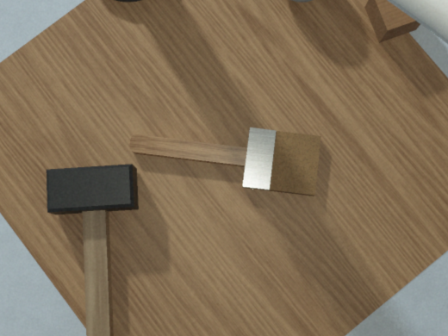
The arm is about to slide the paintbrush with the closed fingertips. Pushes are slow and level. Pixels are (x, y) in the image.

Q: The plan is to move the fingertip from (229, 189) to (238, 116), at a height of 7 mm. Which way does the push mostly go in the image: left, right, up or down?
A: up

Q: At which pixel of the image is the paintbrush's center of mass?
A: (247, 157)

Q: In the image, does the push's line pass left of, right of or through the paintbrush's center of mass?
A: Left of it

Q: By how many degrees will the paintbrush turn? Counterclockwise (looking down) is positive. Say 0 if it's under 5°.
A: -37
